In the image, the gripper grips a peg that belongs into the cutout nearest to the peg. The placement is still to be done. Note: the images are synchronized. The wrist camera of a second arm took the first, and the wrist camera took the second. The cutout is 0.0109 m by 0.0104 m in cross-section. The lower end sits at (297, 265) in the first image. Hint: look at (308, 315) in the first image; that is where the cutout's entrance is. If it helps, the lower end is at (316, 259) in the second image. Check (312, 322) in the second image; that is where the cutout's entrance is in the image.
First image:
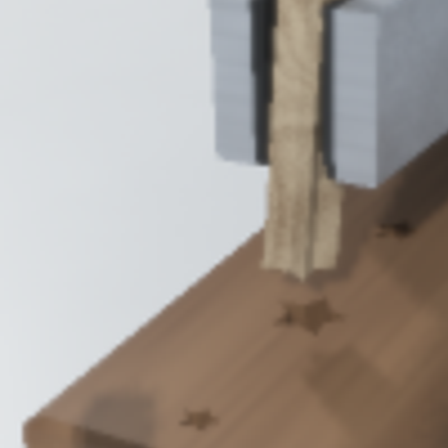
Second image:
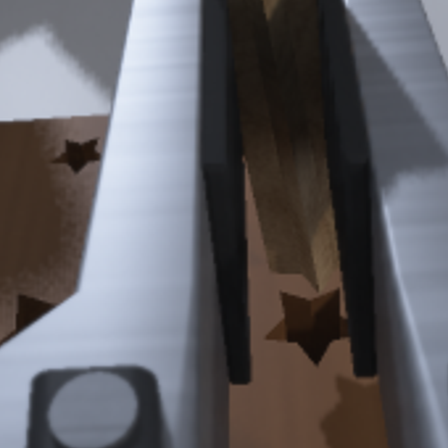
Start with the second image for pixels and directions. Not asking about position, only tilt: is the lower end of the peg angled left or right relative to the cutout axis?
right

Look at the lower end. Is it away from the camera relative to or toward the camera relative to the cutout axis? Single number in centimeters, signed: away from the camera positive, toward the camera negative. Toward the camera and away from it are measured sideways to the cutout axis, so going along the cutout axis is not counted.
0.1

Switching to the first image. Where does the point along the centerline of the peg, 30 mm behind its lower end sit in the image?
(311, 59)

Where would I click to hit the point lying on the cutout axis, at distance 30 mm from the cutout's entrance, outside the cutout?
(304, 113)

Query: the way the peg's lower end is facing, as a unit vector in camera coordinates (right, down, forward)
[-0.03, 0.89, 0.46]

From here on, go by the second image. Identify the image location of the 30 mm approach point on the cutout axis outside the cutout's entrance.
(296, 106)

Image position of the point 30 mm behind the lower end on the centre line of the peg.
(273, 32)

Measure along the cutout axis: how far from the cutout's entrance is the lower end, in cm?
0.8 cm

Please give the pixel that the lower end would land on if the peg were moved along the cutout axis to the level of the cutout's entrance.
(320, 313)

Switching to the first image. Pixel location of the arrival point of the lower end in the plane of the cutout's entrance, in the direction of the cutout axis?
(298, 317)

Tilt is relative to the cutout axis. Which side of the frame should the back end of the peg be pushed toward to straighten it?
Left

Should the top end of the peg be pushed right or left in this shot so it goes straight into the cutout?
Left.
